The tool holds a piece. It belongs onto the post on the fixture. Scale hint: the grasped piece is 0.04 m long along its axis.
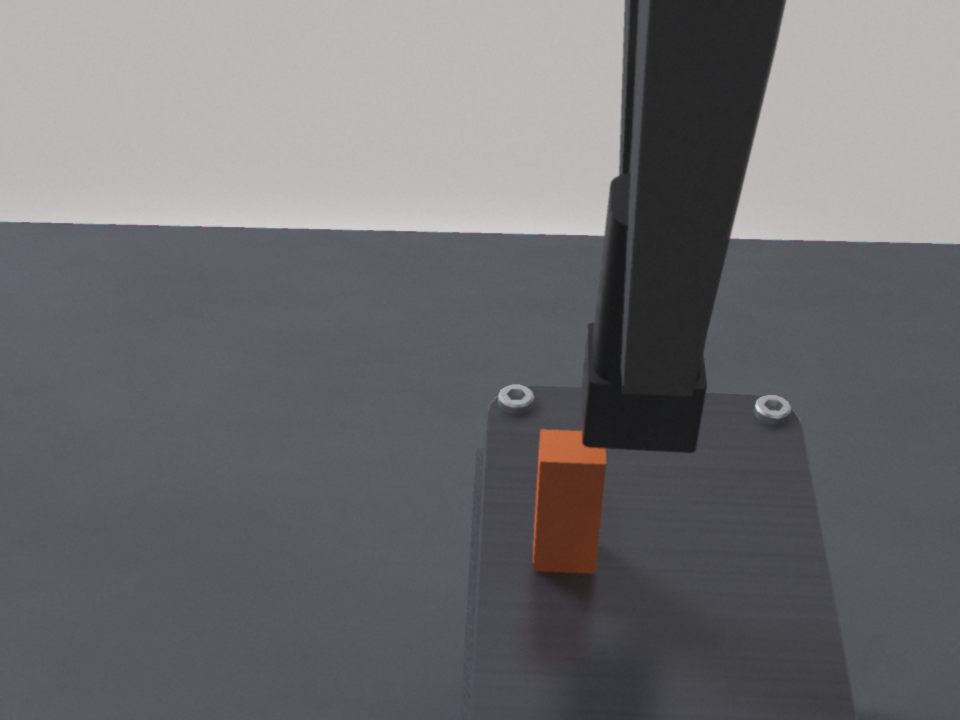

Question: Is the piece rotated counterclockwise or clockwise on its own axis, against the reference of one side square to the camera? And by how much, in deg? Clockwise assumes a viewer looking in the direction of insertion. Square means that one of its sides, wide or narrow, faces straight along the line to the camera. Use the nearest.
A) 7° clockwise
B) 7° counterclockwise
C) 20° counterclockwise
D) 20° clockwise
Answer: B
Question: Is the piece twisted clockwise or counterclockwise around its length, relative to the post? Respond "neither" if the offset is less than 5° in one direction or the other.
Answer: neither
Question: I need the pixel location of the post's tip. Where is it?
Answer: (572, 446)
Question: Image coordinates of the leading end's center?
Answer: (637, 419)
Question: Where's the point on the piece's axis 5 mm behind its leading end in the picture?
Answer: (640, 395)
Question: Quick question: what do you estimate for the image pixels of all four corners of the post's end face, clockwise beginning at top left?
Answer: (540, 429), (604, 432), (606, 464), (540, 461)
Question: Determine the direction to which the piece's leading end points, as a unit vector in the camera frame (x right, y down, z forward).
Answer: [-0.03, 0.77, 0.63]
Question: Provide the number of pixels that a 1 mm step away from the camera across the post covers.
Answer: 4.3
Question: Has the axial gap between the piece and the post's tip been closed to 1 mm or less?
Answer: No
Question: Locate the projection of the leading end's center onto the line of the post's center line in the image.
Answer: (575, 417)
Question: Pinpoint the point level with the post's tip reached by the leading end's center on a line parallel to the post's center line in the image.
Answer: (634, 449)
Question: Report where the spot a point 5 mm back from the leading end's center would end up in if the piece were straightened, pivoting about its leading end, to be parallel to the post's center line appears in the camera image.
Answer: (640, 395)
